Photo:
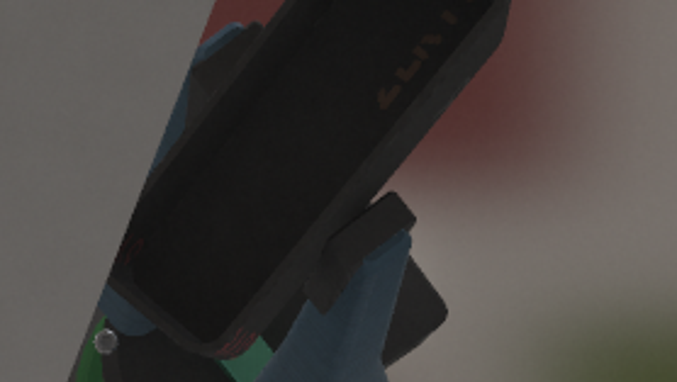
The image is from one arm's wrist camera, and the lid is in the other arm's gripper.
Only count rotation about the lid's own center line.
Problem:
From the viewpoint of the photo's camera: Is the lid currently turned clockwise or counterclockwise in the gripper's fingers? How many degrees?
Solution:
Counterclockwise, 11.6 degrees

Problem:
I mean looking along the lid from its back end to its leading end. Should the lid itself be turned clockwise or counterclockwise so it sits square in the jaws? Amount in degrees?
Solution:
Counterclockwise, 11.6 degrees

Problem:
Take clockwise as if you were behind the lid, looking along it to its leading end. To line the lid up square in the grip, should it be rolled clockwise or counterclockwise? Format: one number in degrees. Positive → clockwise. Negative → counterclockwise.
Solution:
-11.6

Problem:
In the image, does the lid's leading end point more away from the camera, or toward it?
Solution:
Toward

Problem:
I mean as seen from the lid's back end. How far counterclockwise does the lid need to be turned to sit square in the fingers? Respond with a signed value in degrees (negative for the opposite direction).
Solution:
11.6
